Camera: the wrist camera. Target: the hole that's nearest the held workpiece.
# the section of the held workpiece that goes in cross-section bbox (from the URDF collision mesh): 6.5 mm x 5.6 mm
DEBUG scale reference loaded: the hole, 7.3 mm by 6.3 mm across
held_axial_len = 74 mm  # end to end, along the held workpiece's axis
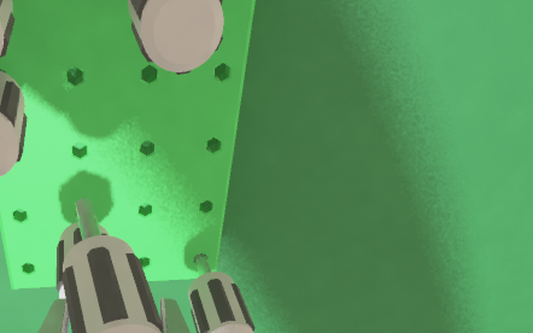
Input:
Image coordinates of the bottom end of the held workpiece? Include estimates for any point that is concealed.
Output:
(83, 204)

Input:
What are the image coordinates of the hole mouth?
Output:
(79, 151)

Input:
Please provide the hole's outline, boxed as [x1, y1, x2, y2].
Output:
[72, 143, 86, 158]

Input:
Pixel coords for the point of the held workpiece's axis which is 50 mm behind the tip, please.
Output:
(108, 300)

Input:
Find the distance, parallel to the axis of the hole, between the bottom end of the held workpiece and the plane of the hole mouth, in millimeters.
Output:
55 mm

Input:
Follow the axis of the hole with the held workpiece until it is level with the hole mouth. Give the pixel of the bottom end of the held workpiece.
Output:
(79, 141)

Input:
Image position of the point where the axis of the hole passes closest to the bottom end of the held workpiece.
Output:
(83, 215)

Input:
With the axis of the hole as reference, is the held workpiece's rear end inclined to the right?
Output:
Yes

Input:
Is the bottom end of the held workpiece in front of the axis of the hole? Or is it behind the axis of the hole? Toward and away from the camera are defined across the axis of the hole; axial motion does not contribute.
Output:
In front

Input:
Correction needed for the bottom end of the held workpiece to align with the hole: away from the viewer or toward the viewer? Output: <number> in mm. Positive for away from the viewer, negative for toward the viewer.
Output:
4

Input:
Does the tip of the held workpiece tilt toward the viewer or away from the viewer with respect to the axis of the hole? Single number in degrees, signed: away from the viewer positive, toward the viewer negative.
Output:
-4

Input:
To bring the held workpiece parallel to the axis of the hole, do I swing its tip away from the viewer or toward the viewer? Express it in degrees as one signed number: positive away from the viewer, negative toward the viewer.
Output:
4
